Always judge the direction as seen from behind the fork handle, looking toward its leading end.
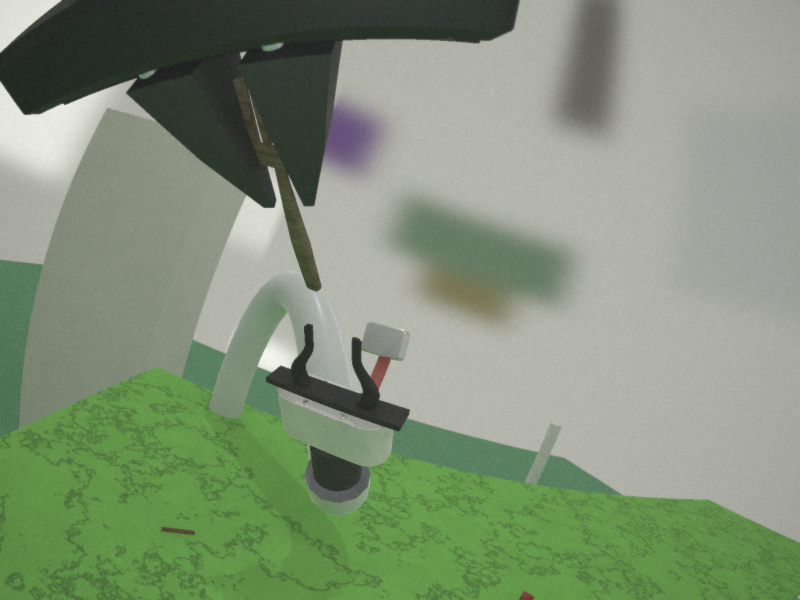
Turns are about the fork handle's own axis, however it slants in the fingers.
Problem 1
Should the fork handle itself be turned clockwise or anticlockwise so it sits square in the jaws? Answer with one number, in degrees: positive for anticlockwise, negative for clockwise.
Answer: 19
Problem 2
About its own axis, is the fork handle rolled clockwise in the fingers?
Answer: yes
